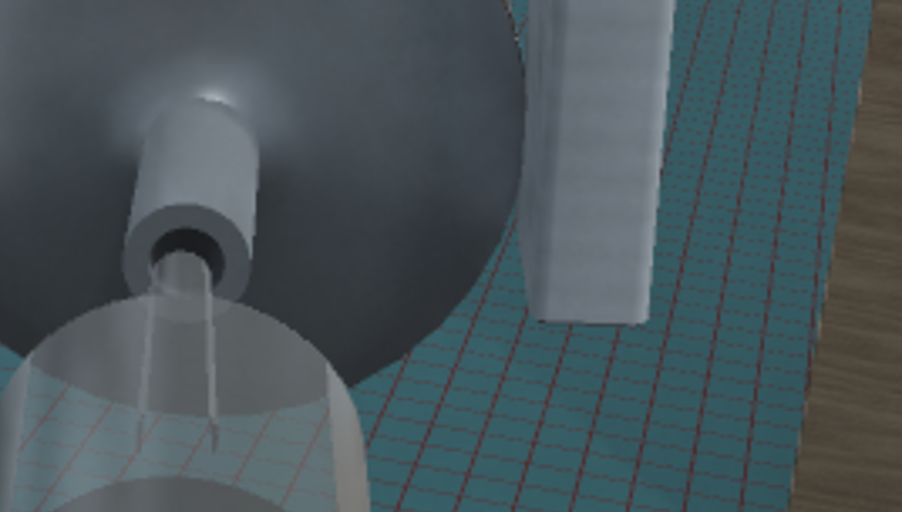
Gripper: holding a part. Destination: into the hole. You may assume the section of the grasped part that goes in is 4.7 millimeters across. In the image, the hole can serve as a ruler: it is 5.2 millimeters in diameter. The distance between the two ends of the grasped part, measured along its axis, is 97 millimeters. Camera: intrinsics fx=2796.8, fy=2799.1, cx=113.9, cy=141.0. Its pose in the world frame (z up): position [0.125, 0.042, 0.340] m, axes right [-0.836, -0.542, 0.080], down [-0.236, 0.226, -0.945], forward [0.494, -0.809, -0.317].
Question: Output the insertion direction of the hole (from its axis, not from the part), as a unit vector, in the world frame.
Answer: [0.48, -0.88, 0.03]
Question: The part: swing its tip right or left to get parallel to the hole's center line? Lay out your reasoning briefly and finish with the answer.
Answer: Tip at (181, 277)
20 mm back along its center line: (176, 429)
If it were straight, that would be at (162, 413)
The difference has a component of 16.3 px right
At about 17.73 px/mm, that's 16.3 / 17.73 = 0.9 mm
Its tail end leans asin(0.9 / 20) = 3° that way, so its tip points left
Final answer: Right
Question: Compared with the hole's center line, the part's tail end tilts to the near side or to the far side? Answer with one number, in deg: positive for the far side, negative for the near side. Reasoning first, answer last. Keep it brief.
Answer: Tip at (181, 277)
20 mm back along its center line: (176, 429)
If it were straight, that would be at (162, 413)
The difference has a component of 14.6 px to the far side
At about 16.07 px/mm, that's 14.6 / 16.07 = 0.9 mm
Its tail end leans asin(0.9 / 20) = 3° that way, so its tip points to the near side
Final answer: 3
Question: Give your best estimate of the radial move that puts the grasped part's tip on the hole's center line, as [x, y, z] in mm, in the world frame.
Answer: [-0.1, -0.1, -3.6]
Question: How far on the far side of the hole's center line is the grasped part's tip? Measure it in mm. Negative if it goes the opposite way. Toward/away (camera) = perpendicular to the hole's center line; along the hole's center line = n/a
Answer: -3.6
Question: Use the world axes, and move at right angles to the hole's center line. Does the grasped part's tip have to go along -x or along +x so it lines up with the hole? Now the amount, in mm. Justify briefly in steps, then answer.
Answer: Move right ≈ 0.2 mm, along [-0.88, -0.48, -0.04]
Move to the far side ≈ 3.6 mm, along [0.04, -0.01, -1.00]
x: 0.2 × -0.88 + 3.6 × 0.04 = 0.0 mm
Final answer: 0.0 mm
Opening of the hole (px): (186, 263)
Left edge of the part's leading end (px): (151, 274)
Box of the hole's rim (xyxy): [148, 227, 224, 298]
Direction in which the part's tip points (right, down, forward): [0.03, -0.38, 0.92]
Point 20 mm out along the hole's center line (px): (170, 388)
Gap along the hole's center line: 11.2 mm
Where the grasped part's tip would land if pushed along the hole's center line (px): (189, 214)
